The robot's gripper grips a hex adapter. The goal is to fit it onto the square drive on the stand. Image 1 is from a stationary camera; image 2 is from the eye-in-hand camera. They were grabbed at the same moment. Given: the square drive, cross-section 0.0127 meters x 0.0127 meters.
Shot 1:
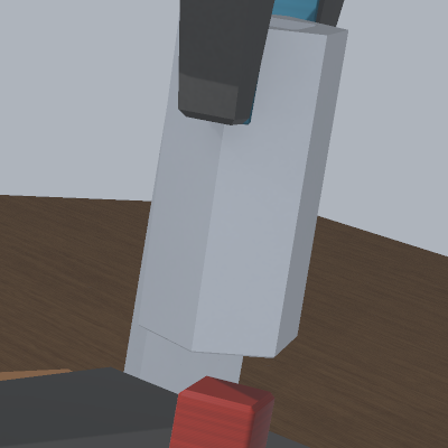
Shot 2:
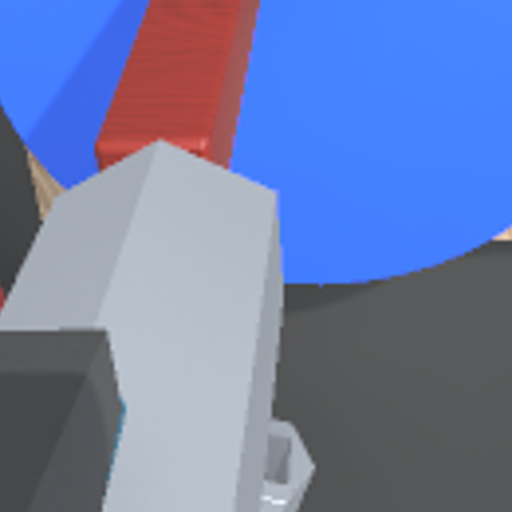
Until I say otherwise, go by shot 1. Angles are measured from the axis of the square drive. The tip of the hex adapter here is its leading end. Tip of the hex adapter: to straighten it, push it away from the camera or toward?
Toward
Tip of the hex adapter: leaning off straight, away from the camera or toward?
Away
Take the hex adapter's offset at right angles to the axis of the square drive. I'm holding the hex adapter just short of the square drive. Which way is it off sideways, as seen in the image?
Left.
